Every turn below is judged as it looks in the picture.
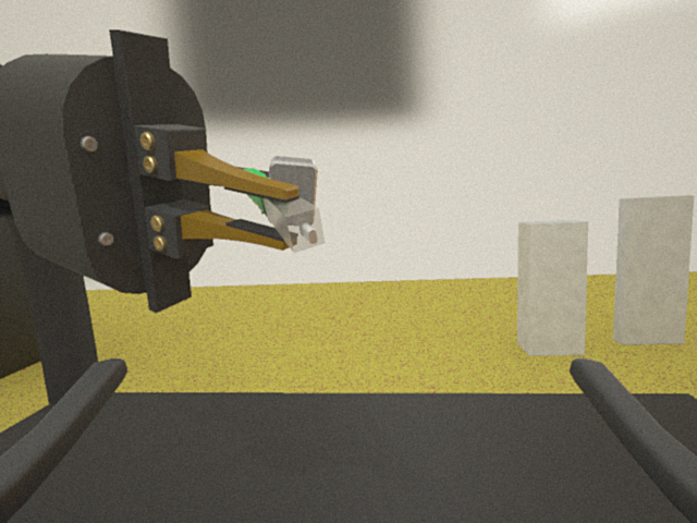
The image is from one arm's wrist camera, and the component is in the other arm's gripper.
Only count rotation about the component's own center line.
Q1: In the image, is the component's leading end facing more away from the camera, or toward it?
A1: toward

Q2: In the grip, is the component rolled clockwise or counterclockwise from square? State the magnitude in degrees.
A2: 13° counterclockwise
